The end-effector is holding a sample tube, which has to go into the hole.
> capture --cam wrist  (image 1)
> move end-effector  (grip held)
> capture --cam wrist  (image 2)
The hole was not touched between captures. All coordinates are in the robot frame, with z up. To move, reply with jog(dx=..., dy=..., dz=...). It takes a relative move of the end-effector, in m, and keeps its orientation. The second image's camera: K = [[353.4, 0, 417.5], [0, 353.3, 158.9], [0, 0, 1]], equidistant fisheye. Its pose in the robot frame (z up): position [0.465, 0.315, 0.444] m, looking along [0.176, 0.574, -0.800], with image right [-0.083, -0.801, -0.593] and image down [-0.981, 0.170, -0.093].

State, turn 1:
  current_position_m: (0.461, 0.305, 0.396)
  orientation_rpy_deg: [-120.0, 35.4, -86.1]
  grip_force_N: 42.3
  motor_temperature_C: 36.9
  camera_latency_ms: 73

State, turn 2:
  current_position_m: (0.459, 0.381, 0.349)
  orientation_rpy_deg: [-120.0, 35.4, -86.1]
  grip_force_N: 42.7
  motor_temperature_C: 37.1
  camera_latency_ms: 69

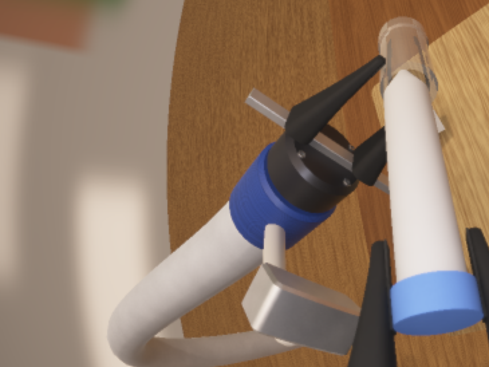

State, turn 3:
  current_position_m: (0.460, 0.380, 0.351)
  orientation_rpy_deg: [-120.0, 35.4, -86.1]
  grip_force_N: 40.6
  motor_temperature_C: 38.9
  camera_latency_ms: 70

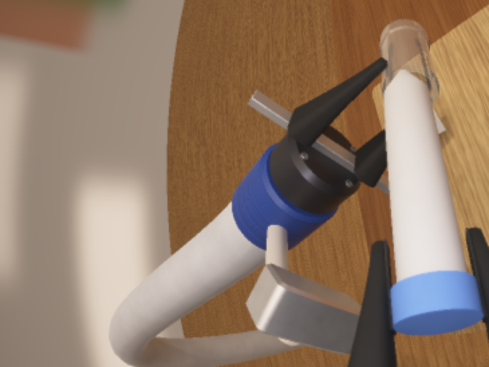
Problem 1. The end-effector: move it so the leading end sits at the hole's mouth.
jog(dx=-0.006, dy=0.003, dz=-0.009)

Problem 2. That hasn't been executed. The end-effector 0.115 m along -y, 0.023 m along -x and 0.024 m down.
jog(dx=-0.023, dy=-0.115, dz=-0.024)

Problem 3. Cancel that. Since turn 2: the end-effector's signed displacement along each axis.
(0.001, -0.001, 0.002)
